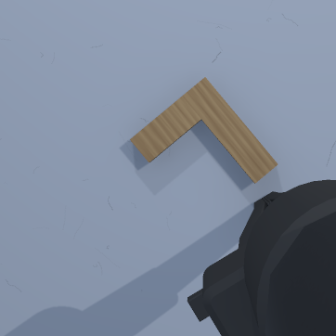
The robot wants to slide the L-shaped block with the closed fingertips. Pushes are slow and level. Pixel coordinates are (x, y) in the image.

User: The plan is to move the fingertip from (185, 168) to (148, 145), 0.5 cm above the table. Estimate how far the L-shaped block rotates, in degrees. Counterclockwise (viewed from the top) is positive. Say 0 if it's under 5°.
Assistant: -17
